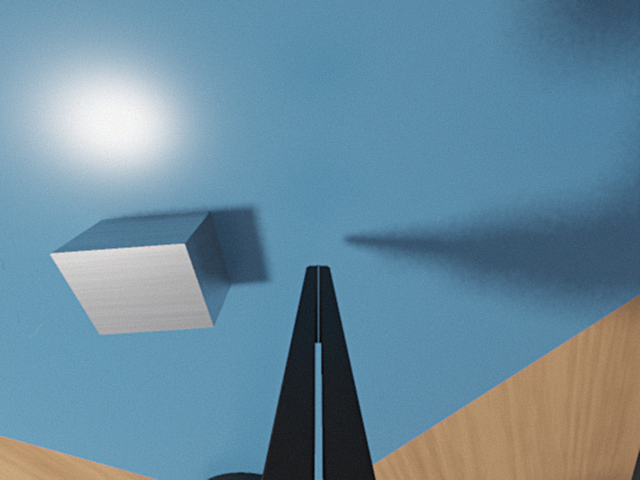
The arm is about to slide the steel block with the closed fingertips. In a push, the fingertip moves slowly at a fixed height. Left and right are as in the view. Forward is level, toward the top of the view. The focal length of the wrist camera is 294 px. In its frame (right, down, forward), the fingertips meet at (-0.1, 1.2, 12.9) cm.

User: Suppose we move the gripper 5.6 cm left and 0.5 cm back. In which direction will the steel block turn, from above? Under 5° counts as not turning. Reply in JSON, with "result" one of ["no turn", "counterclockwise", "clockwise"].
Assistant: {"result": "no turn"}

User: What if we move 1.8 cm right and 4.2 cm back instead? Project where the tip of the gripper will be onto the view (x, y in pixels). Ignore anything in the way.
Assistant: (353, 337)

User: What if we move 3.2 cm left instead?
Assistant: (245, 268)

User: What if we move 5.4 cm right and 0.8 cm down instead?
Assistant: (435, 257)
